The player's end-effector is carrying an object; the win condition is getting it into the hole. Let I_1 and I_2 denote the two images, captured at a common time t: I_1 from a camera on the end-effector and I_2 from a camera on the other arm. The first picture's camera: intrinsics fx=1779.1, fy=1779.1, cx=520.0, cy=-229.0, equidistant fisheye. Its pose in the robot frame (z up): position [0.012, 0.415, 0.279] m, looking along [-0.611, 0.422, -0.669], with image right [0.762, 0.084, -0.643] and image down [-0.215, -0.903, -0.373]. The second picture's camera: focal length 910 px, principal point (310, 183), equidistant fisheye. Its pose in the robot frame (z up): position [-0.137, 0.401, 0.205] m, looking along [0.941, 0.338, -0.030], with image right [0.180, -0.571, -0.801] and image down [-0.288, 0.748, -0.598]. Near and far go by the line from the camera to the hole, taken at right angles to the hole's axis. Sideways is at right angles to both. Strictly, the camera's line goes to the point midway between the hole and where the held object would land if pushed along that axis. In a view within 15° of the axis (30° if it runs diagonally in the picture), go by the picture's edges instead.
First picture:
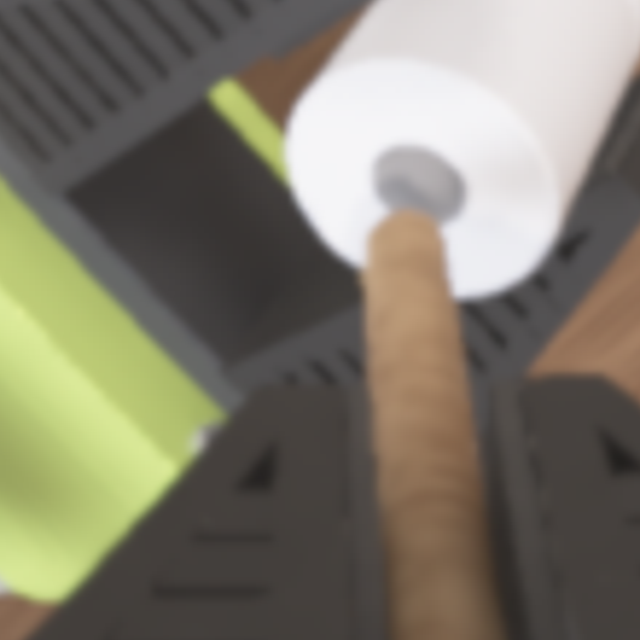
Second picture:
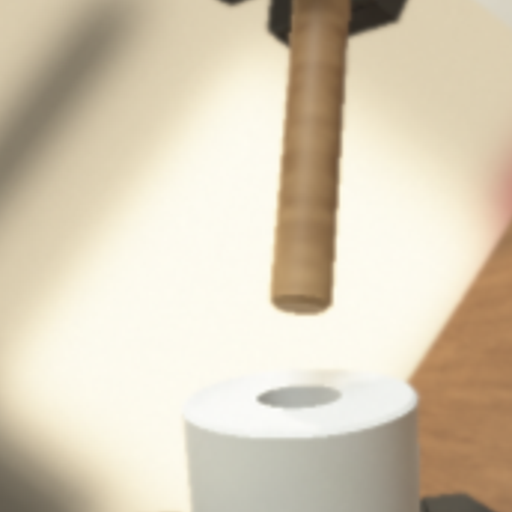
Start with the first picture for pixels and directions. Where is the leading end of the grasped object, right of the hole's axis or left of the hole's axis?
Right
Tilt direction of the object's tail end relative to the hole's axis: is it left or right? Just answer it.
Right
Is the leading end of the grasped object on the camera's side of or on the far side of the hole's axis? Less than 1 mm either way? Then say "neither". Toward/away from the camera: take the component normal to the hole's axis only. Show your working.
The first picture: tip at (404, 243), hole at (418, 186)
The second picture: tip at (300, 309), hole at (299, 396)
Let g be the gap along the axis, d the offset away from the first picture's camera, and s the offset to the right in the first picture
s ≈ 1.2 mm
In the first picture it looks 3.6 mm out along the axis: 0.66 g + 0.76 d - 0.01 s = 3.6
In the second picture it looks 7.3 mm out along the axis: 0.96 g - 0.24 d + 0.11 s = 7.3
Solving: g = 7.1 mm, d = -1.4 mm
=> Camera's side
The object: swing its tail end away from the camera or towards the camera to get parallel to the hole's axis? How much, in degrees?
Away, 19°
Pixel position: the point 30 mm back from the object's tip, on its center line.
(432, 523)
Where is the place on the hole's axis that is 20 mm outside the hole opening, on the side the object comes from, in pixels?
(306, 370)
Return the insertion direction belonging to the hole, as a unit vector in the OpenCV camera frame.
[0.29, -0.37, 0.88]
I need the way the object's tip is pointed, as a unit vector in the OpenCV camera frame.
[-0.10, -0.23, 0.97]
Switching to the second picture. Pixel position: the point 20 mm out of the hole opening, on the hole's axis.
(286, 155)
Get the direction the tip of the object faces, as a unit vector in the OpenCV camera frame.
[-0.06, 0.93, -0.36]
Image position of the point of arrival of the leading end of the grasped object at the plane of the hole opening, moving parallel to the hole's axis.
(304, 390)
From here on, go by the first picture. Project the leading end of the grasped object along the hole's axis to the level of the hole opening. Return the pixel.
(440, 182)
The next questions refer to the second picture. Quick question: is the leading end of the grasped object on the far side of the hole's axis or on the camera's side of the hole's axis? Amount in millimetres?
Far side, 1.7 mm
